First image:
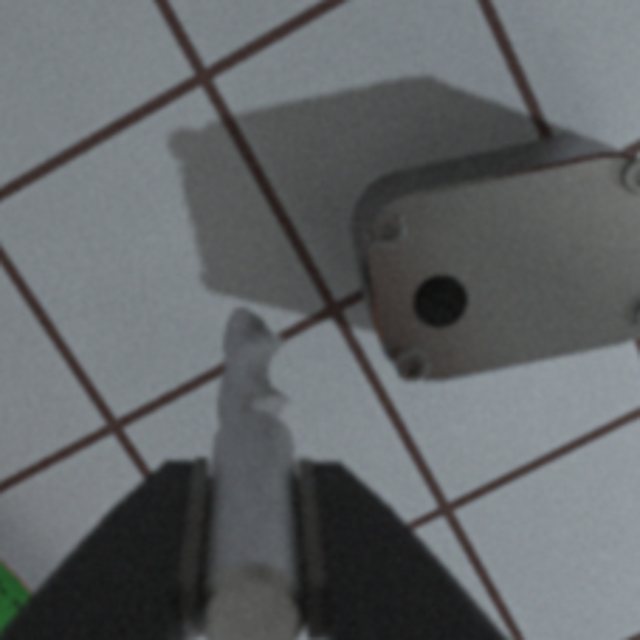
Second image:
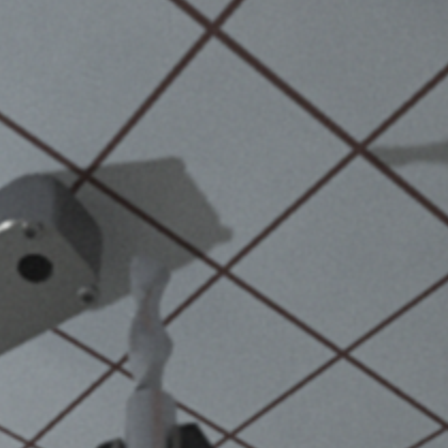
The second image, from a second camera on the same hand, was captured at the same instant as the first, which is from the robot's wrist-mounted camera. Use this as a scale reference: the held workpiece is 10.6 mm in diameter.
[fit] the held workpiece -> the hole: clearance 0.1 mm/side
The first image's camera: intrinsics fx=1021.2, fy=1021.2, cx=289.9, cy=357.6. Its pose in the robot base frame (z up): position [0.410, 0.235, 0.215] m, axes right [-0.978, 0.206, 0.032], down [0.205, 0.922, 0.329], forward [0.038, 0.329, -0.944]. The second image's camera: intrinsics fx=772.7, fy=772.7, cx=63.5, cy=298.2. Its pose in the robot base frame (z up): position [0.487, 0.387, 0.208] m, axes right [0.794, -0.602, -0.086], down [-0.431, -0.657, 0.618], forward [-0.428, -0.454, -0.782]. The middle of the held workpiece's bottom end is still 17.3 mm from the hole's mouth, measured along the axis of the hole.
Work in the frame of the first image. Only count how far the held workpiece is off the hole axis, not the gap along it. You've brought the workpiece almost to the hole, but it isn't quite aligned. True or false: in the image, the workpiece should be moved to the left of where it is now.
False
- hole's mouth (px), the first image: (440, 301)
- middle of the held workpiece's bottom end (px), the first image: (254, 330)
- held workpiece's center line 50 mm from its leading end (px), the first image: (253, 448)
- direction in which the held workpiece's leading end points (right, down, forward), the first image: [-0.03, -0.33, 0.94]
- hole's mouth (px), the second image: (35, 268)
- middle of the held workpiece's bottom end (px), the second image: (150, 266)
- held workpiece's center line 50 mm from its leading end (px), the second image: (151, 406)
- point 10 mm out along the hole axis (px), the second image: (31, 289)
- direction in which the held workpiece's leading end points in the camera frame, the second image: [0.08, -0.62, 0.78]
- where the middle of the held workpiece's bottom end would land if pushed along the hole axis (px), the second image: (150, 229)
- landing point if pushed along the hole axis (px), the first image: (254, 303)

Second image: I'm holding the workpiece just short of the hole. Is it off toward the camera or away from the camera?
It's off toward the camera.

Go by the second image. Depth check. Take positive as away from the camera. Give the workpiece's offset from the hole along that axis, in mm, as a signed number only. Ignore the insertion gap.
-17.3

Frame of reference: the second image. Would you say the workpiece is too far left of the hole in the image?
No

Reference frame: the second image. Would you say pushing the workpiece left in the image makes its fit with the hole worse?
No
